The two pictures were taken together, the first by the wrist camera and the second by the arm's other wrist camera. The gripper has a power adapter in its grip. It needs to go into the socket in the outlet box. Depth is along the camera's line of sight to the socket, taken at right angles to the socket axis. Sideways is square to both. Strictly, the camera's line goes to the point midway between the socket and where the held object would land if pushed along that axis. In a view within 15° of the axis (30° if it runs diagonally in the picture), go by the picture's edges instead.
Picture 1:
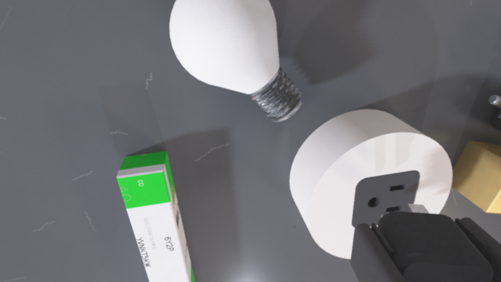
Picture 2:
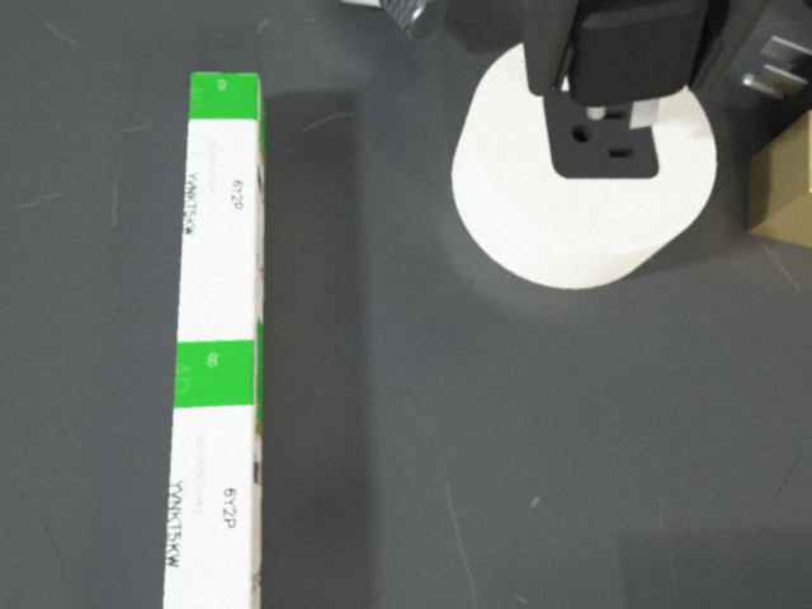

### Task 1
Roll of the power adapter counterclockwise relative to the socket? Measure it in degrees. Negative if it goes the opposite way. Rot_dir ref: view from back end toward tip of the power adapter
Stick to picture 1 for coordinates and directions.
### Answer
-3
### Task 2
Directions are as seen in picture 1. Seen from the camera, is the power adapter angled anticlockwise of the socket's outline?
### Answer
No
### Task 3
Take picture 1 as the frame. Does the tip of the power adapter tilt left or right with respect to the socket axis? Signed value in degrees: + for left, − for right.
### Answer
-9
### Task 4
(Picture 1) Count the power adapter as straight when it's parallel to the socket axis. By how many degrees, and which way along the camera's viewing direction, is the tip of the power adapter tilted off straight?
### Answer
18° away from the camera
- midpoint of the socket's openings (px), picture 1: (385, 200)
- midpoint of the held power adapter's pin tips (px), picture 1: (400, 217)
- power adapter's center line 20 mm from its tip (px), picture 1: (416, 246)
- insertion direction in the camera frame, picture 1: [-0.18, -0.44, 0.88]
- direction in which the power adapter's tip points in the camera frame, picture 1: [0.15, -0.33, 0.93]
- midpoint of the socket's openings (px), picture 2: (601, 133)
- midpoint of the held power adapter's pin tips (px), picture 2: (618, 110)
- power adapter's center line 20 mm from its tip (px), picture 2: (625, 53)
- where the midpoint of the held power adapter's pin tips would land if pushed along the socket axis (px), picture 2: (601, 134)
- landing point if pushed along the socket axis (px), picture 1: (385, 201)
